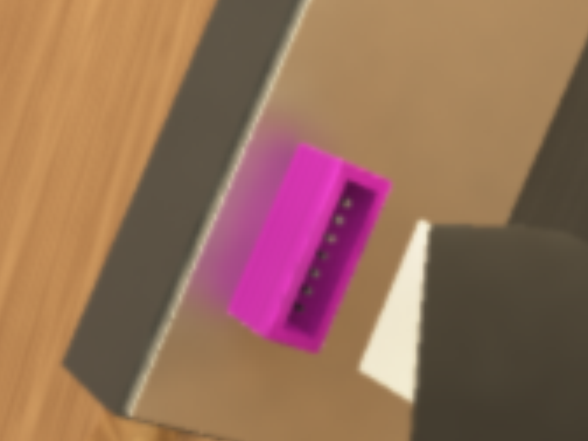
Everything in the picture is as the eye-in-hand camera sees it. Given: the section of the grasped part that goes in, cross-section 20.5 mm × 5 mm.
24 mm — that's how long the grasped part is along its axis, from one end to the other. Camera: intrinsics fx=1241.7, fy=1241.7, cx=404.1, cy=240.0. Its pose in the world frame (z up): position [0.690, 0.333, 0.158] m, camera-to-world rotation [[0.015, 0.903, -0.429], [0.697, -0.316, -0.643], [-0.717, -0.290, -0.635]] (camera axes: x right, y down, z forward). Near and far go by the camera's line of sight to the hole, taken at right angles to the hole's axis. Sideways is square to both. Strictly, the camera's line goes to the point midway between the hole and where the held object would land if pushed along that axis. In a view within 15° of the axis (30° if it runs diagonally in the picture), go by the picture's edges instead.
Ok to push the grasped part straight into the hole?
No. Move the grasped part 8 mm towards the camera. Then slide it straight in.

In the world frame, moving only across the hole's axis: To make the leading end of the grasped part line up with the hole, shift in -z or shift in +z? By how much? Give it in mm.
+z, 8 mm

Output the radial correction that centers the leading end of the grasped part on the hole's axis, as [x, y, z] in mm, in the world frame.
[-0.7, 0.5, 7.6]

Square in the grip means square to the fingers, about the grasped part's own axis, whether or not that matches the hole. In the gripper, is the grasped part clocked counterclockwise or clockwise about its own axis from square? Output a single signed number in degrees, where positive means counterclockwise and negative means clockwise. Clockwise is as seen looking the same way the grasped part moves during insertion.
-26

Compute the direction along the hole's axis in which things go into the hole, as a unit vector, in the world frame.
[-0.59, -0.81, 0.00]
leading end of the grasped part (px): (401, 298)
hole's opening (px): (330, 259)
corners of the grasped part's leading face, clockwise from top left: (418, 219), (445, 230), (385, 376), (357, 368)
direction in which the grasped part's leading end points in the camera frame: [-0.59, -0.27, 0.76]
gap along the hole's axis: 7 mm
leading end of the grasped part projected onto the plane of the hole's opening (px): (371, 281)
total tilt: 2 degrees
